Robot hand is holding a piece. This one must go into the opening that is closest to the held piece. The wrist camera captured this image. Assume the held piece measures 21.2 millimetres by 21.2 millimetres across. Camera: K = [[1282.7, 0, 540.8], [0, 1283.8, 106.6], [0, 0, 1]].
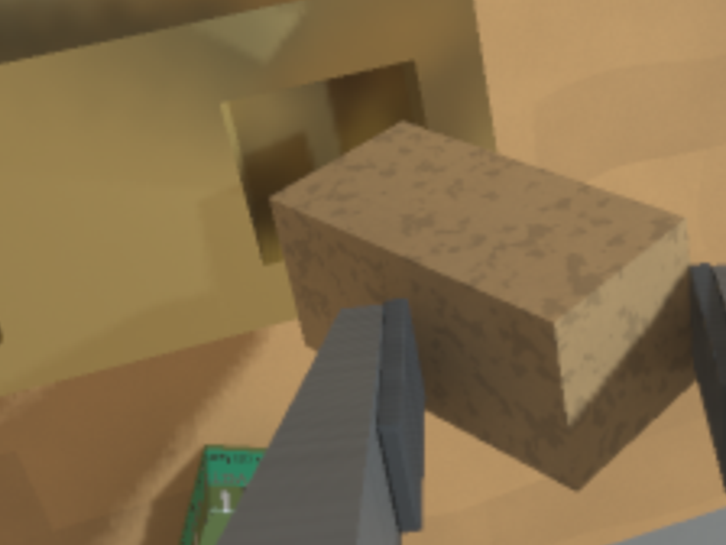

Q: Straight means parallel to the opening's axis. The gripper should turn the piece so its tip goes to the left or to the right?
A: So the tip goes to the right.

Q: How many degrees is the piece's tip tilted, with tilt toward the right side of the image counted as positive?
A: -33.3°

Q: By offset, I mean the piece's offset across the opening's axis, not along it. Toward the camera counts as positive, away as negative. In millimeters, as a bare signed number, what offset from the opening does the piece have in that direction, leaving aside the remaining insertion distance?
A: -5.5

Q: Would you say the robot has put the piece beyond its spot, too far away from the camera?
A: Yes

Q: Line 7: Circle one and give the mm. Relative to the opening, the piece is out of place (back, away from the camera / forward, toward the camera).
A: Back, away from the camera, 5.5 mm
